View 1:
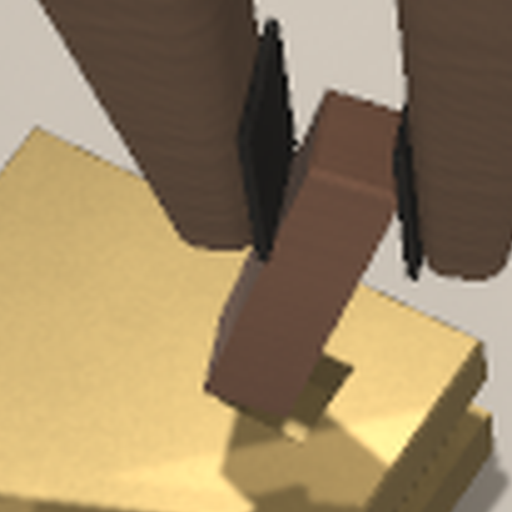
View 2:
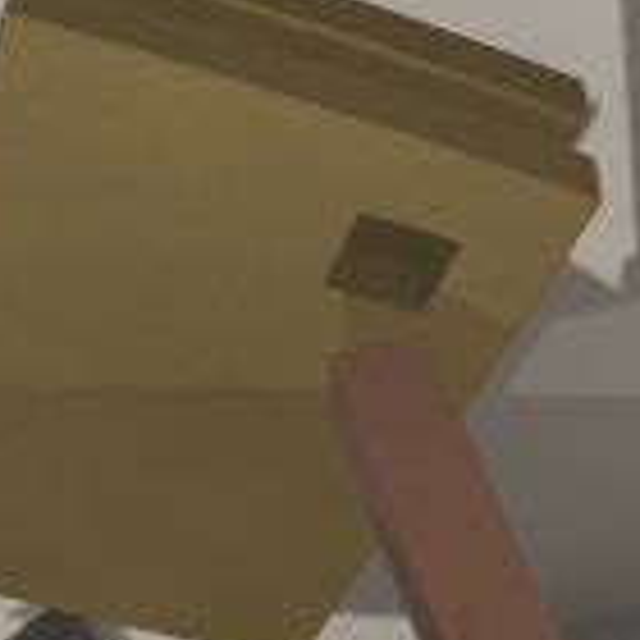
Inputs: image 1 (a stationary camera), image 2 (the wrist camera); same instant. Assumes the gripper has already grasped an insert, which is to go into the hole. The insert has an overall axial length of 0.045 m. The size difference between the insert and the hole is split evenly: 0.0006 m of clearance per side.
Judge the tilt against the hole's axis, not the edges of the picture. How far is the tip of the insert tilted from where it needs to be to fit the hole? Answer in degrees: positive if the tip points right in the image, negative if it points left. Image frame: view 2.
-19°

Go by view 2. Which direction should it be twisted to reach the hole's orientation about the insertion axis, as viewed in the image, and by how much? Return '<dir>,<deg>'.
clockwise,21

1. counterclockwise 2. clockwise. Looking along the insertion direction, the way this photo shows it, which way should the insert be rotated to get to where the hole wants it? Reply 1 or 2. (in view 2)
2

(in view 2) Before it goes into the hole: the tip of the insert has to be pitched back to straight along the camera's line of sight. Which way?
Away from the lens

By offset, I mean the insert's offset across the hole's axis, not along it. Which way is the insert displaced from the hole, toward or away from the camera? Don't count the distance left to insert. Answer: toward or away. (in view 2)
away

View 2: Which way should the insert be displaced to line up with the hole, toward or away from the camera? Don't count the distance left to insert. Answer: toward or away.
toward

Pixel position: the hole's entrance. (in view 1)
x=286, y=384

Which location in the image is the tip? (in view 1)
x=252, y=367

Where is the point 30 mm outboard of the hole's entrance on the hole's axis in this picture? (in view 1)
x=252, y=189

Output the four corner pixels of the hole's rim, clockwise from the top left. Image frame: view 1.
x=271, y=327, x=353, y=367, x=301, y=441, x=218, y=400

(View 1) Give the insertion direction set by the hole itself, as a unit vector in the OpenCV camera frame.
[0.07, 0.42, 0.91]

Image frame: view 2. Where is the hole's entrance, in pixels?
x=391, y=266

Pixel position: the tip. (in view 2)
x=373, y=370

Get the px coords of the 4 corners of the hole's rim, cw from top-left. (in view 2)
x=361, y=212, x=462, y=244, x=419, y=316, x=323, y=287

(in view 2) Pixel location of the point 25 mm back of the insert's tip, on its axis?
x=480, y=623

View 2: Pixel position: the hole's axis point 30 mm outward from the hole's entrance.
x=389, y=546

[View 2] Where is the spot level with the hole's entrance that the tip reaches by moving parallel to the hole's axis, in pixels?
x=374, y=301

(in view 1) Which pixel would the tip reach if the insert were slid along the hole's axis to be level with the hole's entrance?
x=262, y=419

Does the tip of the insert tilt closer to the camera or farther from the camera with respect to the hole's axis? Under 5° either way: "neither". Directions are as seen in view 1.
Farther

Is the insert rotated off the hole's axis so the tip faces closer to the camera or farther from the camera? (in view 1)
Farther
